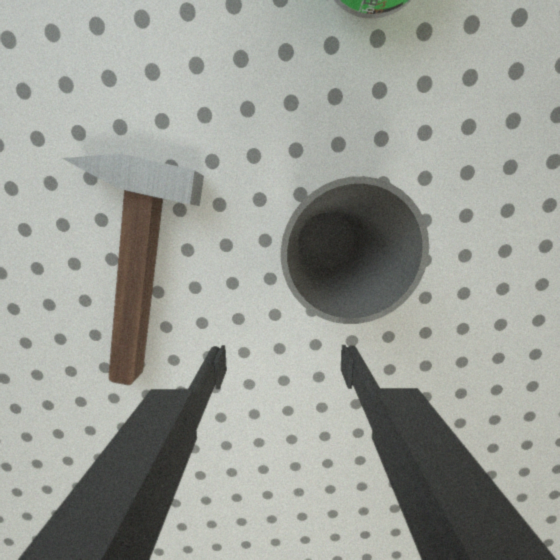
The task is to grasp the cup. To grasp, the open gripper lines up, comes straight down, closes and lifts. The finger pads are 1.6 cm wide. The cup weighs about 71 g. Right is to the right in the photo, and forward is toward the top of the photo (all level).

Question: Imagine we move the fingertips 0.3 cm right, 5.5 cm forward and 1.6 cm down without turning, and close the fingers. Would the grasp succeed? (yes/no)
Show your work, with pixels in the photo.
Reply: Open fingertips: [233, 255] and [345, 254]
Their height above the table: 8.7 cm
Way in: clear.
The fingers overlap it by 1.0 cm from their tips.
Width at the pads: 0.5 cm
Once gripped, the pads press on it head-on.
Weight: about 71 g
Center of mass: [335, 245], 3.7 cm horizontally from the middle of where it's gripped
The pads can hold that.
Answer: yes
